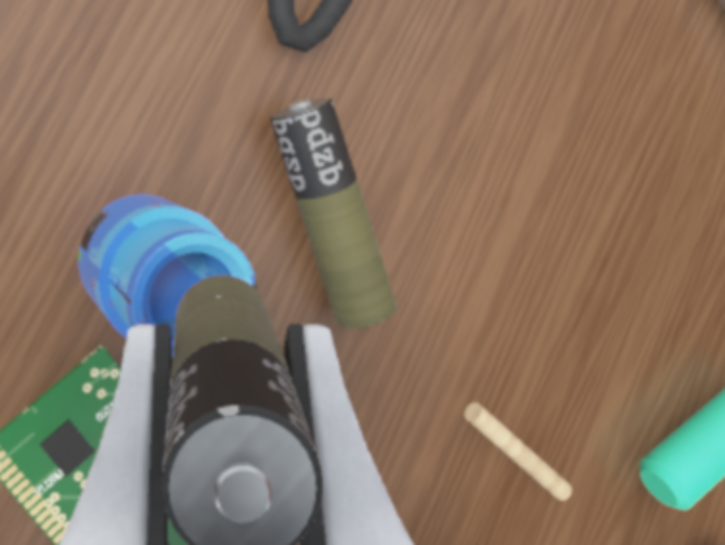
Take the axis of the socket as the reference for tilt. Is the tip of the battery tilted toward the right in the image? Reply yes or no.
yes

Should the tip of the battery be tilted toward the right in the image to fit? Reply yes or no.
no

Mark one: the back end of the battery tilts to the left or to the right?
left
